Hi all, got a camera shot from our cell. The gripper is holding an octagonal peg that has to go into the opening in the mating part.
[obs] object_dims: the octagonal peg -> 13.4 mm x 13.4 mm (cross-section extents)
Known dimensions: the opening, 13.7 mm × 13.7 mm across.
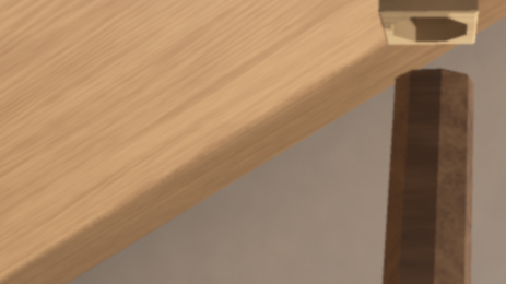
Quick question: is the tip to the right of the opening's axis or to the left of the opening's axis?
right

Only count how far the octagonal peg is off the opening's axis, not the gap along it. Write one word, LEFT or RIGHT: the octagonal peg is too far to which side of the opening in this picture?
RIGHT

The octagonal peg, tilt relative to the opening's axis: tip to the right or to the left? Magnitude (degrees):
right, 3°

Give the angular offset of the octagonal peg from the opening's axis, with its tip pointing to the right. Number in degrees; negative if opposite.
3

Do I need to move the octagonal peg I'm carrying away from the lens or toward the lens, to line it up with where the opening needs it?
I need to move it toward the lens.

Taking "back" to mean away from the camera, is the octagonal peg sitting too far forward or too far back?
too far back
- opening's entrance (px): (429, 30)
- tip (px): (435, 79)
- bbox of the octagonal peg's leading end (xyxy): [396, 67, 473, 89]
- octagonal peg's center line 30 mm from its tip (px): (428, 256)
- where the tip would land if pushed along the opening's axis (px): (434, 34)
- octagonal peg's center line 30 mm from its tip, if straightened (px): (436, 256)
